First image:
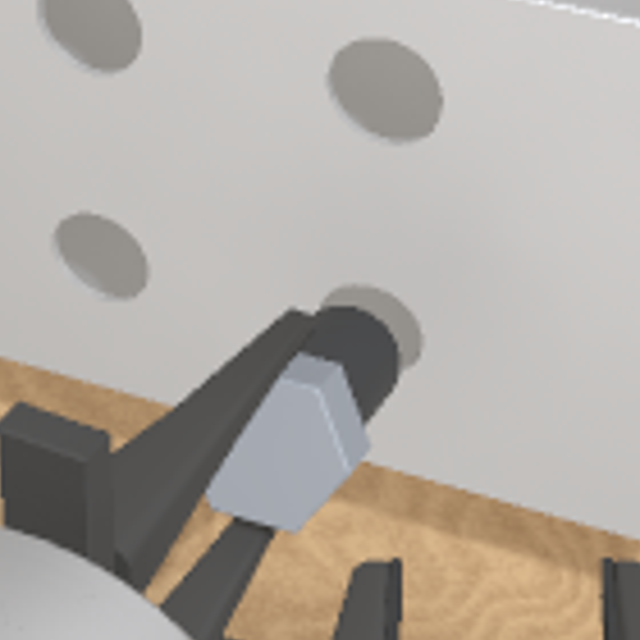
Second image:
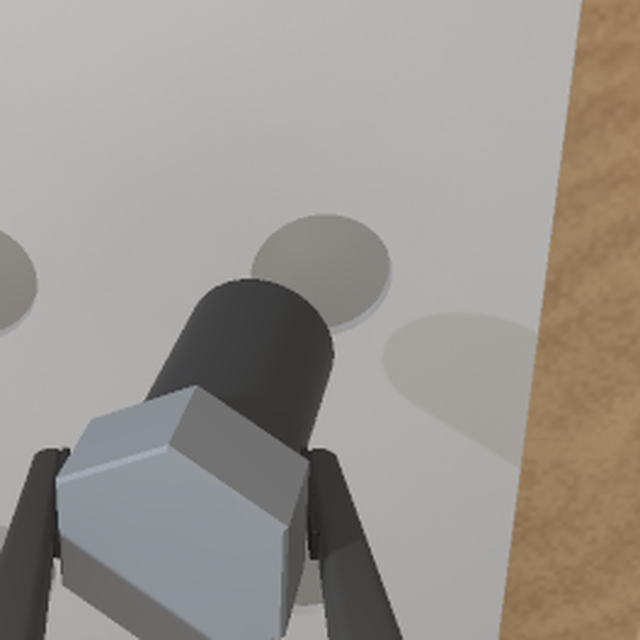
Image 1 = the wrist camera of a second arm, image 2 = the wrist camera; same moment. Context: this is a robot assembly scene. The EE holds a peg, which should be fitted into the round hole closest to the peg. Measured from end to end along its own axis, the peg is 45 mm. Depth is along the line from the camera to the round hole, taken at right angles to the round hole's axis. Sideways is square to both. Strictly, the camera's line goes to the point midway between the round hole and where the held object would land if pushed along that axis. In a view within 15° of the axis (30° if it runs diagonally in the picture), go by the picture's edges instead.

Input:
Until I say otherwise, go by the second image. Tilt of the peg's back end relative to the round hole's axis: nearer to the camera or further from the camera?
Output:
Nearer
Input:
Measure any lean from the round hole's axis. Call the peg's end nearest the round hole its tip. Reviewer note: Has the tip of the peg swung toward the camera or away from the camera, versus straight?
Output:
The tip has swung 5.0° away from the camera.
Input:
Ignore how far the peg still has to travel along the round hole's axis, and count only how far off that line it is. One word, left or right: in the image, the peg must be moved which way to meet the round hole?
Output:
right
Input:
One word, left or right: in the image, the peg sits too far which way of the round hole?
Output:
left
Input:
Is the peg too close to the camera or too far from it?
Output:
Too close
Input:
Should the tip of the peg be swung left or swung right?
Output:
It should be swung left.
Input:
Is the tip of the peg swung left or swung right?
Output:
It's swung right.
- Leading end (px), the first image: (346, 359)
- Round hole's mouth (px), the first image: (369, 330)
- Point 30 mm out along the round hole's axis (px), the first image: (317, 421)
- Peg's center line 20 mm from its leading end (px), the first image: (312, 396)
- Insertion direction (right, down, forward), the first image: [0.30, -0.47, 0.83]
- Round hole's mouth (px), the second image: (321, 276)
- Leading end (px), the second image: (259, 344)
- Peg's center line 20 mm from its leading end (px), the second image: (225, 425)
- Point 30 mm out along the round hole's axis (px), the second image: (350, 386)
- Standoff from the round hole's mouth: 24.2 mm
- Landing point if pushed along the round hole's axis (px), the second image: (246, 260)
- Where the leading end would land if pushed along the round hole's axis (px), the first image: (388, 287)
